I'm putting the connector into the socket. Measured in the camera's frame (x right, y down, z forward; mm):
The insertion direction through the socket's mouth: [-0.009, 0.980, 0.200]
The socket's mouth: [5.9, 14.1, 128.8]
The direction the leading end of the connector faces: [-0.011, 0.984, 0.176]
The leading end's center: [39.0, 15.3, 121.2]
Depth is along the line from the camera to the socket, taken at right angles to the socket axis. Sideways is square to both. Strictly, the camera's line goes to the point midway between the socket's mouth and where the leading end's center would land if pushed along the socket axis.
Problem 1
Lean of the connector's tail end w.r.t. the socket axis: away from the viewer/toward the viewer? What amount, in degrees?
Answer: away, 1°
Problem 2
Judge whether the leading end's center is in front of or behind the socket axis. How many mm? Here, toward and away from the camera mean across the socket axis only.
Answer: in front, 1.4 mm
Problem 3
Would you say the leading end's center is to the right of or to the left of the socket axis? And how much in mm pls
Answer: right, 33.9 mm
